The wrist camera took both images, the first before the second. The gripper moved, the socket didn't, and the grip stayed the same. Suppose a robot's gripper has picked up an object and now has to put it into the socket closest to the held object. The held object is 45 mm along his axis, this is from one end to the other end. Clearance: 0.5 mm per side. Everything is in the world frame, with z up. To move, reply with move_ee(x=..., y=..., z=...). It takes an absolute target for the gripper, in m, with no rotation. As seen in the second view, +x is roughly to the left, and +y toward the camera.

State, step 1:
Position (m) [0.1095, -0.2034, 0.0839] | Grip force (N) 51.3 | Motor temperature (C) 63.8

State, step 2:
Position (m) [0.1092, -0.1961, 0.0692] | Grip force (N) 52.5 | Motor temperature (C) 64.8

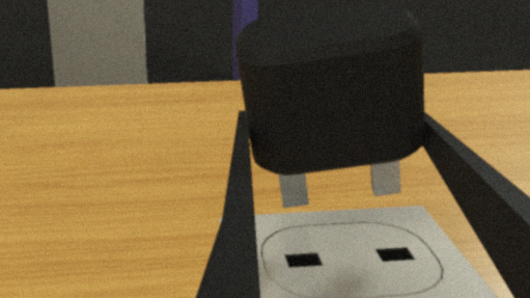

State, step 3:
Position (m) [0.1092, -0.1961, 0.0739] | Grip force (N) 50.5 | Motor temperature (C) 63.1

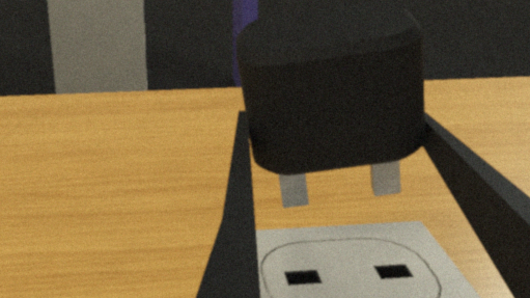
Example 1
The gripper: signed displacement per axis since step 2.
[0.0000, 0.0000, 0.0047]
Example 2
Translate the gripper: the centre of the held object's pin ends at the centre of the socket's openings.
move_ee(x=0.1071, y=-0.1867, z=0.0584)
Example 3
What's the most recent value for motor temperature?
63.1 C
